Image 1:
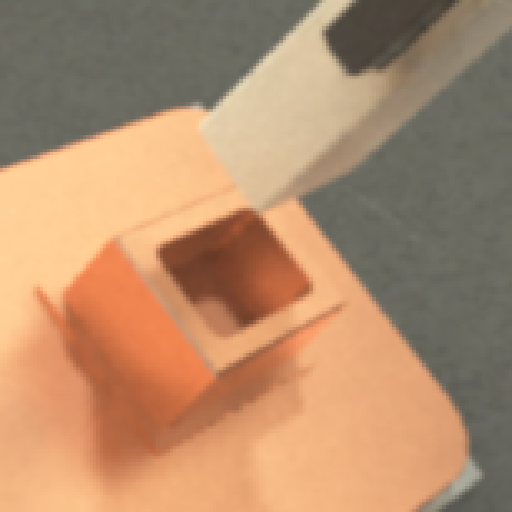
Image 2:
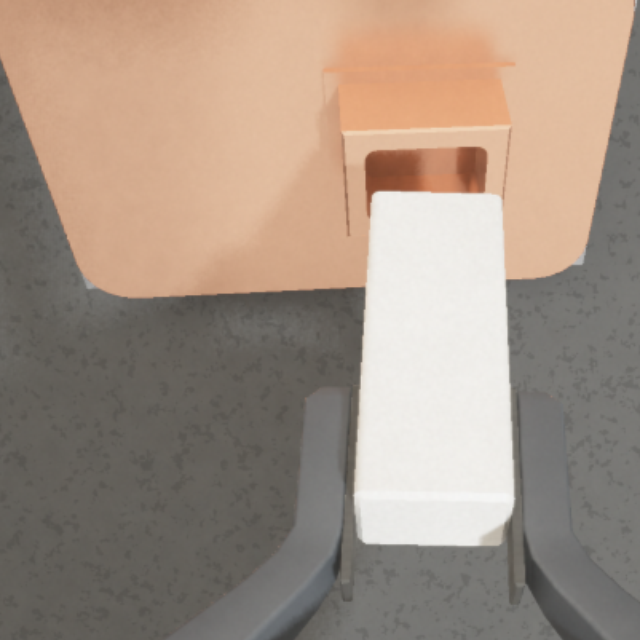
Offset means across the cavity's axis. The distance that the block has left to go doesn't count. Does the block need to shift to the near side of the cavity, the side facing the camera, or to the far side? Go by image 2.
far
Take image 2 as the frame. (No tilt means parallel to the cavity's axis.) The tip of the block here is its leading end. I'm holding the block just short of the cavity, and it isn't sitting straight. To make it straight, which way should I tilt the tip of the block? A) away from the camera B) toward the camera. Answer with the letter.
A
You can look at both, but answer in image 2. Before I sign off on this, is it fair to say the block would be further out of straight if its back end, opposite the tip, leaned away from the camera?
Yes
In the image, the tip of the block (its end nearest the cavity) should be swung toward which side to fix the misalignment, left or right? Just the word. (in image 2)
left
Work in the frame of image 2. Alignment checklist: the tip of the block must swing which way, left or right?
left
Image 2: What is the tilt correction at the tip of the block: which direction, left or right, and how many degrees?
Left, 6°
